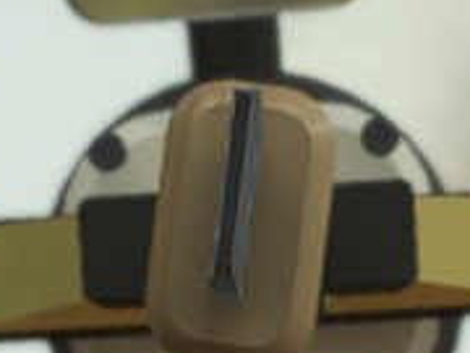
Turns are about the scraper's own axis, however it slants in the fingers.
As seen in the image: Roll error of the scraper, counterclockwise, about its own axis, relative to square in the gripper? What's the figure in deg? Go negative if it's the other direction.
-10.6
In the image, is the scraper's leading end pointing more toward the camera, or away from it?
toward
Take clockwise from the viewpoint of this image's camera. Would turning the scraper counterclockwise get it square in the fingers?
yes
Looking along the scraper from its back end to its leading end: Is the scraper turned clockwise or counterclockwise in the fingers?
counterclockwise
